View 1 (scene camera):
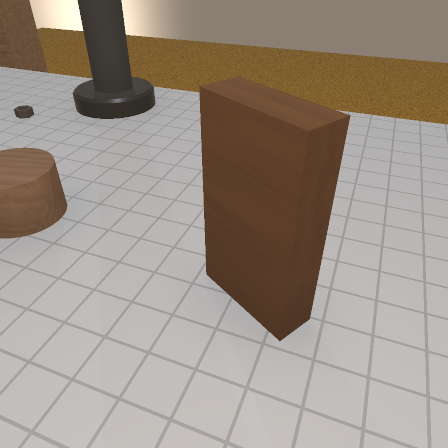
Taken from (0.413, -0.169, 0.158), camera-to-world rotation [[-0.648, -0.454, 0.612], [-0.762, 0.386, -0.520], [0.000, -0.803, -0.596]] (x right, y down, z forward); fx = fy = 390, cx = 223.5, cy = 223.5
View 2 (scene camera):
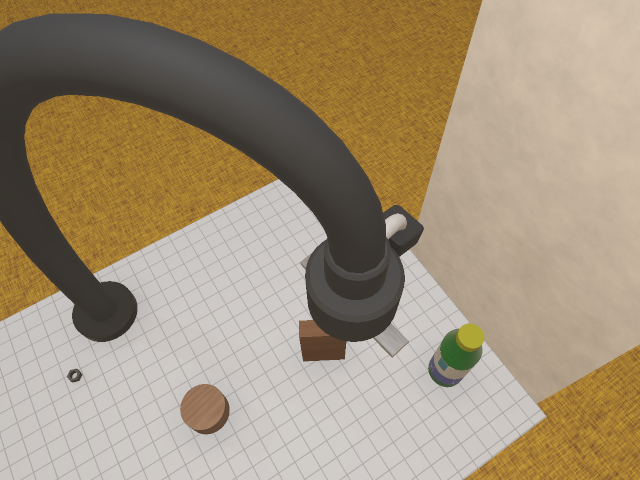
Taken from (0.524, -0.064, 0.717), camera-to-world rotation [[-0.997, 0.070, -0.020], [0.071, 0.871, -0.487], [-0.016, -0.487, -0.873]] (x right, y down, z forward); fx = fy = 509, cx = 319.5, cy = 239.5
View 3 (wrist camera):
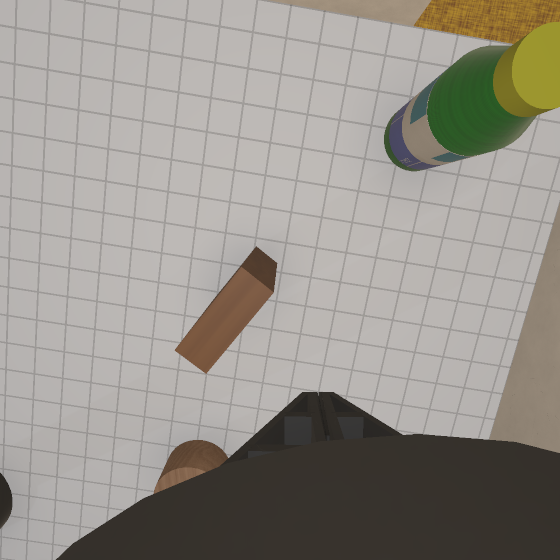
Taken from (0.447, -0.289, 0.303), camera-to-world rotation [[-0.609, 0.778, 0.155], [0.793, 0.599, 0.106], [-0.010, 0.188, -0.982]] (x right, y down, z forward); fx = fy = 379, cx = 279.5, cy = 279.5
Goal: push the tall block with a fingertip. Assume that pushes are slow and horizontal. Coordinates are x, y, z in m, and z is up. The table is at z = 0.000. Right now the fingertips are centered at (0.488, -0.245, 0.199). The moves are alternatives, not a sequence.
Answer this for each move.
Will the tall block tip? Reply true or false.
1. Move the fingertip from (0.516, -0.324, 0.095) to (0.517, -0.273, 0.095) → true
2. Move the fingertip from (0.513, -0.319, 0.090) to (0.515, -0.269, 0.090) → true
